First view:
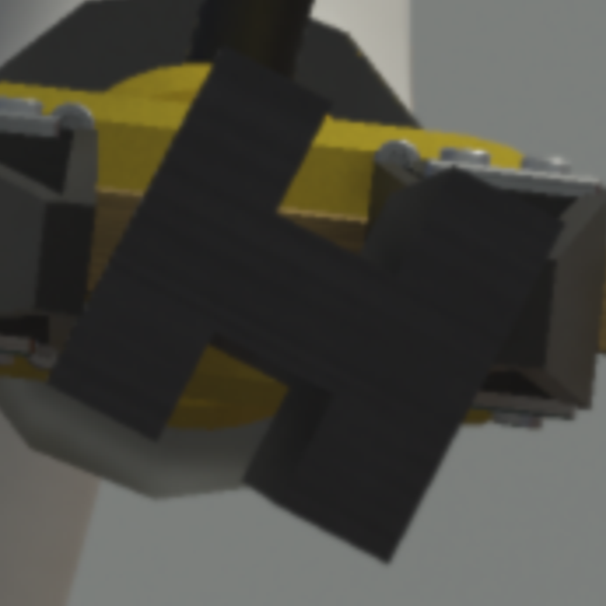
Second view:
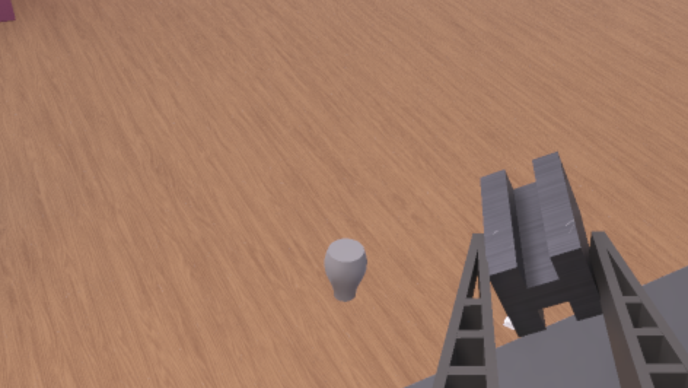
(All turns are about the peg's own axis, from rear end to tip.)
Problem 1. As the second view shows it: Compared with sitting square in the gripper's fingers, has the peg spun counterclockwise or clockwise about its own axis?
counterclockwise
